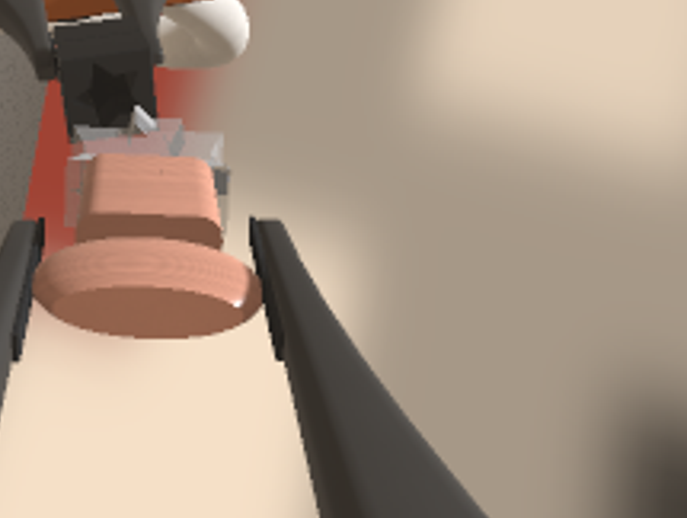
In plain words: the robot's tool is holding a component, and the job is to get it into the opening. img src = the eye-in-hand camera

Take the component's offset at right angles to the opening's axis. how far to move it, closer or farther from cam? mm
closer, 4 mm

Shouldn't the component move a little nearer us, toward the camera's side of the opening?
Yes

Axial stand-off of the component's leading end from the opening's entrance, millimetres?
Hard to tell at this size: about 11 to 37 mm. A closer look would help.
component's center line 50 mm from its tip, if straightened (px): (183, 229)

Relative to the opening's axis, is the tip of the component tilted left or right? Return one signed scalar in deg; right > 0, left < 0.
8

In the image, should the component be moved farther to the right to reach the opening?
No

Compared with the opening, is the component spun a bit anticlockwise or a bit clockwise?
clockwise

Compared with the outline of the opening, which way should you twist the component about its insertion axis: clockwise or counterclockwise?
Twist it counterclockwise.
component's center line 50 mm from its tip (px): (147, 233)
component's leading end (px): (146, 134)
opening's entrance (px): (109, 96)
